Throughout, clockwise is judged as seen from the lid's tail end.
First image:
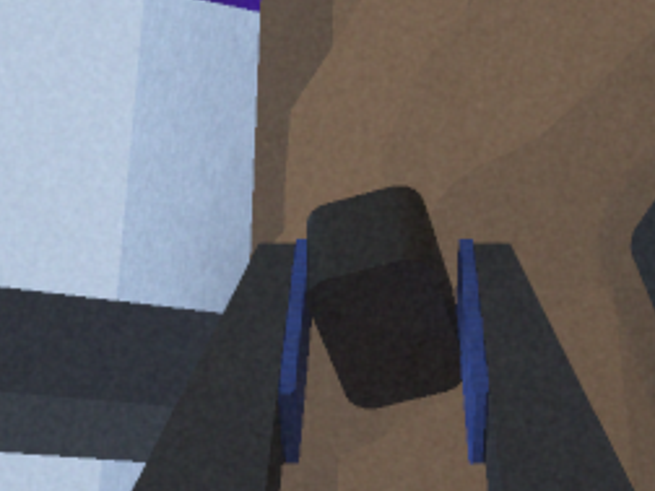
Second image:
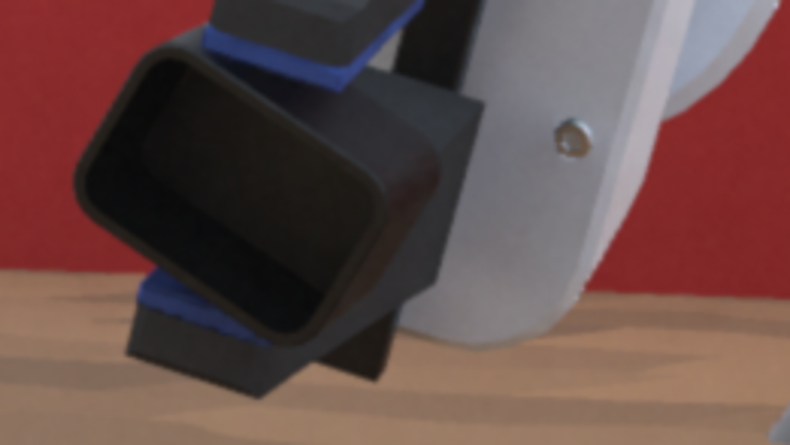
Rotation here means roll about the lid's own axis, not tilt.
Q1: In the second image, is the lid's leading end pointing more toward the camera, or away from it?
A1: toward
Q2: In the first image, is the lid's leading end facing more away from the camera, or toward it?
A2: away
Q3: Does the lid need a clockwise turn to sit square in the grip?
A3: yes
